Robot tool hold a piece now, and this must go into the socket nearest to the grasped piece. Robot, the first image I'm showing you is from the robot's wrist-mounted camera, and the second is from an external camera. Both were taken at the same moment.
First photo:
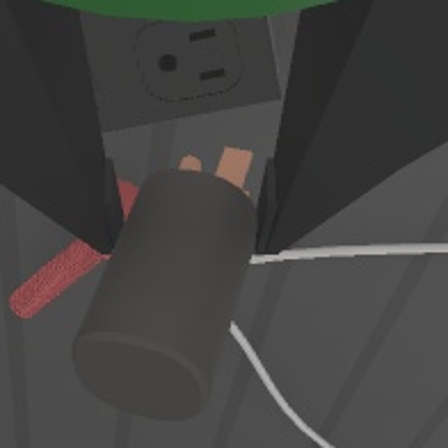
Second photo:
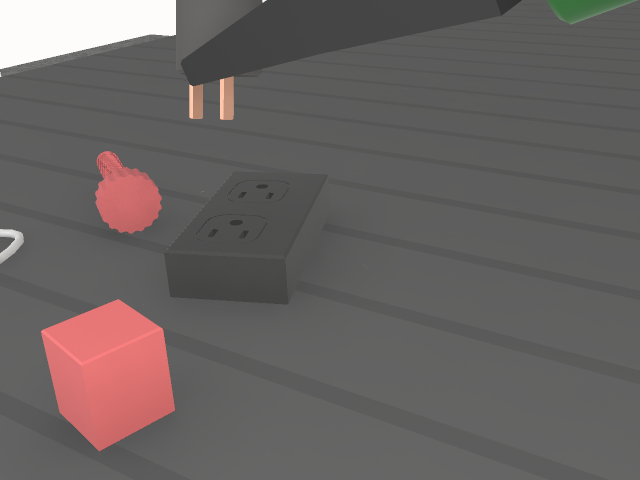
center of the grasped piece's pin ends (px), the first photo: (216, 166)
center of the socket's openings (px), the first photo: (188, 58)
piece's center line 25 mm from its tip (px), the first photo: (187, 246)
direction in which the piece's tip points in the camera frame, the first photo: [0.27, -0.79, 0.55]
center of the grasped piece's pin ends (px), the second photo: (218, 119)
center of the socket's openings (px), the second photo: (232, 228)
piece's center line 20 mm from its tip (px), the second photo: (219, 63)
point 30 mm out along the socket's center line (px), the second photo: (225, 157)
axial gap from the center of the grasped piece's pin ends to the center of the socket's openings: 47 mm
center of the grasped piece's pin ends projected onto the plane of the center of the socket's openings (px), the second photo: (230, 236)
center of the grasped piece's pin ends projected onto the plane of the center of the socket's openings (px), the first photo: (213, 49)
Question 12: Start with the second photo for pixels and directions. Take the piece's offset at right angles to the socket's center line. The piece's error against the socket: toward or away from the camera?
Toward
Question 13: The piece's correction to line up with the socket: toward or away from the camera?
Away
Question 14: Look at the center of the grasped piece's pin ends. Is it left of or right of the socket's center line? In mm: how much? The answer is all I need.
1 mm left
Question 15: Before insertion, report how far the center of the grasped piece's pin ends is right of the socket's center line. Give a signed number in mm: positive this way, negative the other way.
-1
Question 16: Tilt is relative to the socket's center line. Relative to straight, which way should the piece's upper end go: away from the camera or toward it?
Its upper end should go toward the camera.
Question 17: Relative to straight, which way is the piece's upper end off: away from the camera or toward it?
Its upper end is off away from the camera.
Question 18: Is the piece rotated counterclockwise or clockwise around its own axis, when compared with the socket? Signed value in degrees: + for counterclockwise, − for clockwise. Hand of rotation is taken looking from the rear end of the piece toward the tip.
-13
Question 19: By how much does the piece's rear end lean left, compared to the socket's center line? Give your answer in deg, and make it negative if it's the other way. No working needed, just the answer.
-6
